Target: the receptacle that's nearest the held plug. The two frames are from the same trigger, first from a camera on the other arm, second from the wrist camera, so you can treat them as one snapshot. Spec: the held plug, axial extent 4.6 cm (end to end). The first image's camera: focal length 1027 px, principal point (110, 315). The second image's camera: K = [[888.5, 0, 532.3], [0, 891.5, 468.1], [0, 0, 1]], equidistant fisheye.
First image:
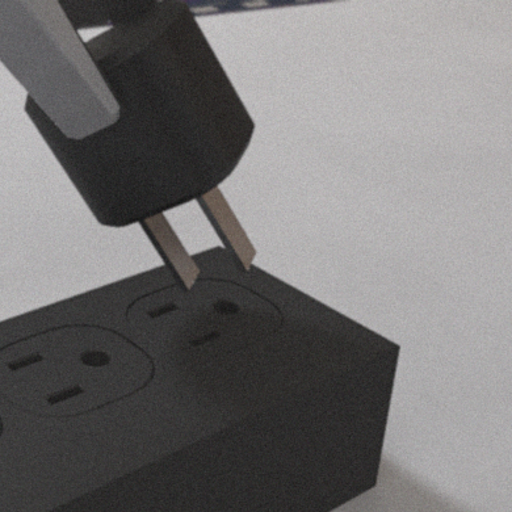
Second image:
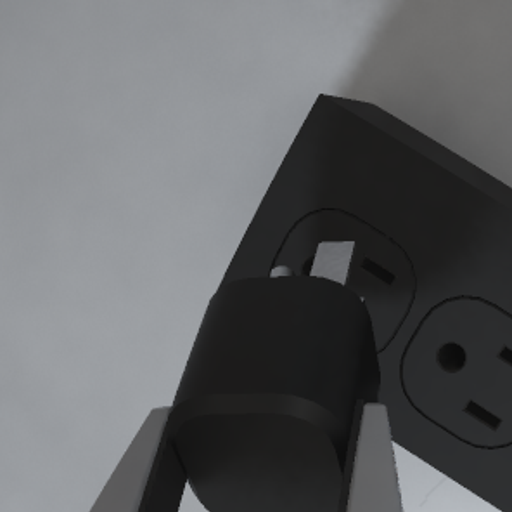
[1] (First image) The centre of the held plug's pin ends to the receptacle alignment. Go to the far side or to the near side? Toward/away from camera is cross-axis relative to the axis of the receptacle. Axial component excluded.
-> Far side

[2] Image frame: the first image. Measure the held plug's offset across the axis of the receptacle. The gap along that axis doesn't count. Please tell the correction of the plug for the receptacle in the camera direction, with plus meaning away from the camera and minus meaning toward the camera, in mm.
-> +1 mm

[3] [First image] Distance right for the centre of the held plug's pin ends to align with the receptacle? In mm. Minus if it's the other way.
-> -4

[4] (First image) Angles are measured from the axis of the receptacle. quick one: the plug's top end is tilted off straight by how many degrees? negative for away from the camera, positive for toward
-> -2°

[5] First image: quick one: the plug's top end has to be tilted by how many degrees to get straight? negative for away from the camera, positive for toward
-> +2°

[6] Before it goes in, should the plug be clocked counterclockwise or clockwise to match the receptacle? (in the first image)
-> clockwise

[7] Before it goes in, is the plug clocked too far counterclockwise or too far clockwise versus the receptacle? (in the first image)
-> counterclockwise

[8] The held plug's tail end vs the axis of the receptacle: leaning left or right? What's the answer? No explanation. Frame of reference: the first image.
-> Left

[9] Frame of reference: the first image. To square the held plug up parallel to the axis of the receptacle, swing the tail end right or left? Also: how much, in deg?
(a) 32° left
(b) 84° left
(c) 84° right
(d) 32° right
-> d
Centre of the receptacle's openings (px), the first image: (204, 315)
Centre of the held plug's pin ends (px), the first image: (228, 258)
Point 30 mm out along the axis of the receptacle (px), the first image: (212, 172)
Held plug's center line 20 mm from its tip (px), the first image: (174, 170)
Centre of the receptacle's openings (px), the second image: (339, 285)
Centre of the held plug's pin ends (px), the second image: (315, 273)
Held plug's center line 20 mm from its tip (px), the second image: (294, 351)
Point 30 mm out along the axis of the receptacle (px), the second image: (278, 311)
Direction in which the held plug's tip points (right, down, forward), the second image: [0.00, -0.78, 0.63]
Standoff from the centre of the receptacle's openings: 13 mm
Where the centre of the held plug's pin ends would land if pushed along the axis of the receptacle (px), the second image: (339, 264)
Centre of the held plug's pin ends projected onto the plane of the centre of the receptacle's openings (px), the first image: (223, 319)

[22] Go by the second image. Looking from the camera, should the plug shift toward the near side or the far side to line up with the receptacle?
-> Far side
